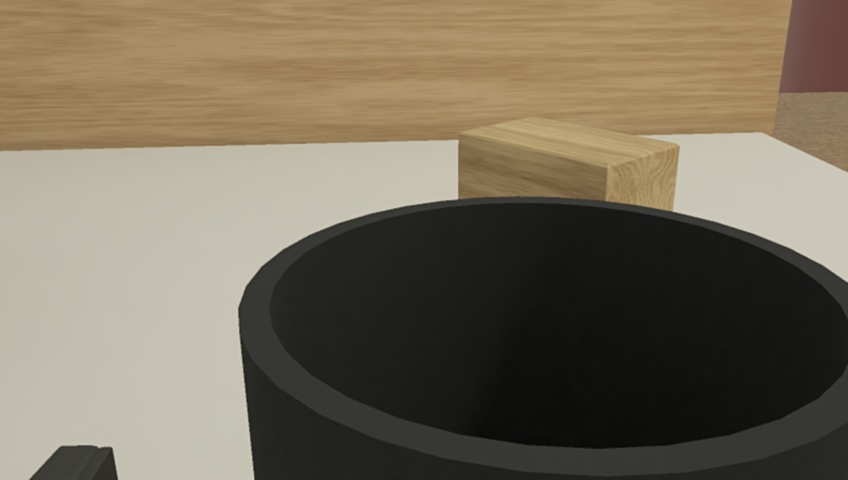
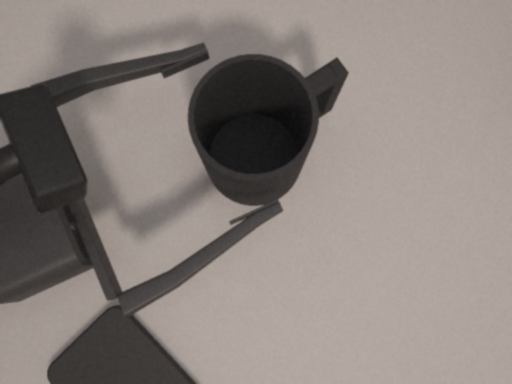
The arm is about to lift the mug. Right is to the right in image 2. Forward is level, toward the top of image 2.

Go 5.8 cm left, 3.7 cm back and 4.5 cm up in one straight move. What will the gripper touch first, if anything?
Nothing
